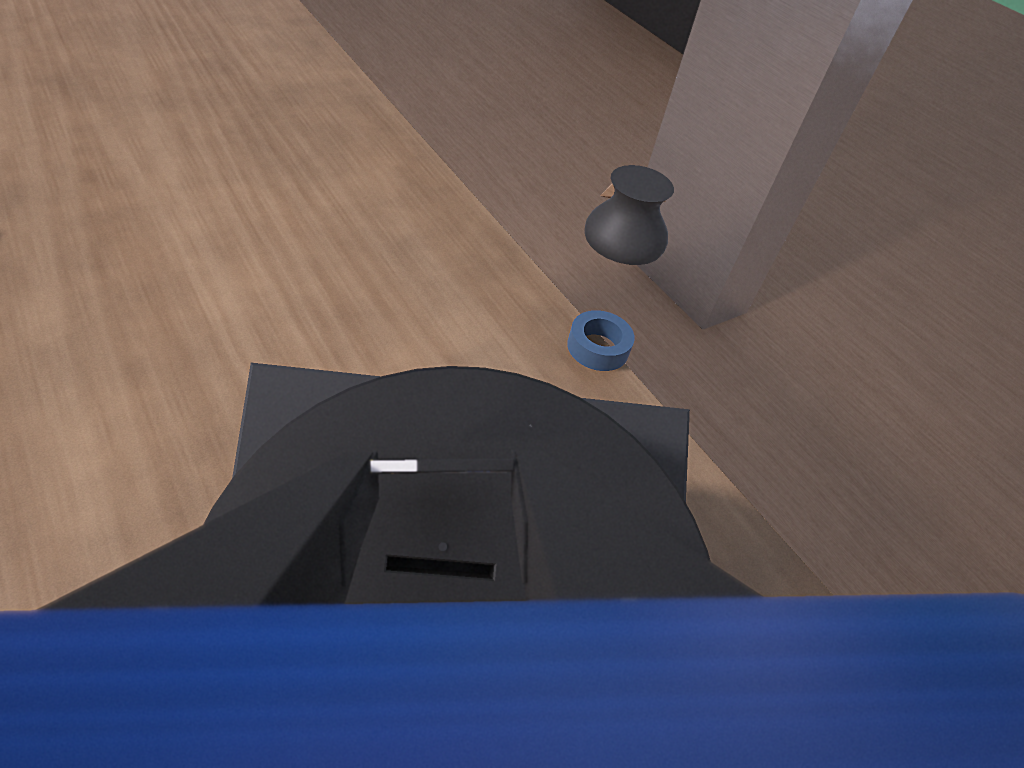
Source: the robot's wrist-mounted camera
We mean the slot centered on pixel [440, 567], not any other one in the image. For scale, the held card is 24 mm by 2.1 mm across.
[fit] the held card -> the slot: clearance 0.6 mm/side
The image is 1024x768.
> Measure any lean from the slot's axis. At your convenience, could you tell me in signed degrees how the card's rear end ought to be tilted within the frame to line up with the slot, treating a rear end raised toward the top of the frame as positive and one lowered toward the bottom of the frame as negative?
+2°
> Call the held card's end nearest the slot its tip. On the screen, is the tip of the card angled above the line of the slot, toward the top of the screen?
Yes
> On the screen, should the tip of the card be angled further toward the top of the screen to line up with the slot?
No
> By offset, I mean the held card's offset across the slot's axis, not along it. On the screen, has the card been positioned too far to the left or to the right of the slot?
It has been positioned too far to the right.
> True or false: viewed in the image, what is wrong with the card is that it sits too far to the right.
True
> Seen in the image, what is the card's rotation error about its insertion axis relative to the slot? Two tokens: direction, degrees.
anticlockwise 6
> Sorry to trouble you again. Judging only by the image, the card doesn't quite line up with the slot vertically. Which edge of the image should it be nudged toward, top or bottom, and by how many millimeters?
Bottom, 22 mm
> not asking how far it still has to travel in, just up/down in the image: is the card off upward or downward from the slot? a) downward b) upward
b
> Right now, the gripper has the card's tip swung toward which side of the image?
Right
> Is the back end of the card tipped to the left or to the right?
left
